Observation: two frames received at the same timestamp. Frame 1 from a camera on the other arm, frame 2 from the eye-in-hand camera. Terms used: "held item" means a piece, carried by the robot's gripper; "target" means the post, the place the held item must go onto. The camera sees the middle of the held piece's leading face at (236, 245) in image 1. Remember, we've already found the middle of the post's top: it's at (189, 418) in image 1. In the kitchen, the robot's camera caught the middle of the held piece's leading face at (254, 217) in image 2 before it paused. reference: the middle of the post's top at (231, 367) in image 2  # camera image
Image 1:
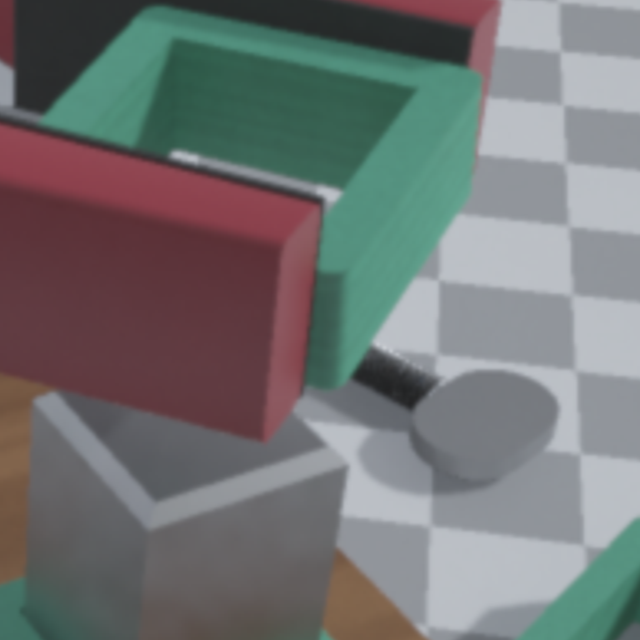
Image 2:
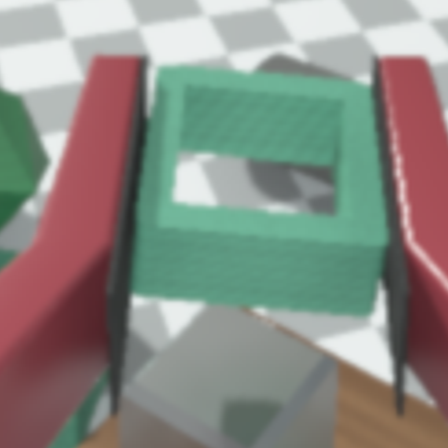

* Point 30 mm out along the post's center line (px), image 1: (226, 65)
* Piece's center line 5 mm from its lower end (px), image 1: (237, 185)
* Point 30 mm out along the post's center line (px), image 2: (238, 139)
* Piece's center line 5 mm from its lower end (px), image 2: (259, 180)
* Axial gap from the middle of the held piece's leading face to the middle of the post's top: 18 mm
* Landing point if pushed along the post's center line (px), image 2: (249, 347)
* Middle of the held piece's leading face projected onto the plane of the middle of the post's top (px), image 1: (213, 444)
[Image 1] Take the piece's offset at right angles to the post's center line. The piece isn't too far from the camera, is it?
No, it isn't.
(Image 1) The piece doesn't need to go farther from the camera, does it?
Yes, it does.
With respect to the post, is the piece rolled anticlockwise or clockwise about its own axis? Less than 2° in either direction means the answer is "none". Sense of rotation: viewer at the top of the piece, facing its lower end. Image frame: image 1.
Anticlockwise
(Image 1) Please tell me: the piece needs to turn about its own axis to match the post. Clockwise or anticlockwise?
Clockwise
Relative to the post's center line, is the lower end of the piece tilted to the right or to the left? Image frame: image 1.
Right
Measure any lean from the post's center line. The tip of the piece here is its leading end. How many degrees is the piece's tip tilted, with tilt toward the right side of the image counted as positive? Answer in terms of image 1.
5°
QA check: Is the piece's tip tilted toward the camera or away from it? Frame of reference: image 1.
The tip is tilted 3° away from the camera.
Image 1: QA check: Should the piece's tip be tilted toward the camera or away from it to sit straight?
The tip should be tilted 3° toward the camera.
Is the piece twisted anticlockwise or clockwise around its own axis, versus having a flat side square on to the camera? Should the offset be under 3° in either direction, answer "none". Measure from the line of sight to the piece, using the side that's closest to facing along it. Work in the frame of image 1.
Clockwise
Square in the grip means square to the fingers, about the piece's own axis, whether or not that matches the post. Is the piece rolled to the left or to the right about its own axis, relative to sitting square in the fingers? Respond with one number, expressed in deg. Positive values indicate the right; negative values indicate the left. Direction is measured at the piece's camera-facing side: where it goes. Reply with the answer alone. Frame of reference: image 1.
0
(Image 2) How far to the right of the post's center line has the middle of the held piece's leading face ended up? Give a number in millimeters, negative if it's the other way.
2
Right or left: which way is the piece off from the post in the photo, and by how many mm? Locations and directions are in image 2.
Right, 2 mm
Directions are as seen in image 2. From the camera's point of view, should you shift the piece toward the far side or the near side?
The near side
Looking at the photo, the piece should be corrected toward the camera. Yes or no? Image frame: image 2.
Yes
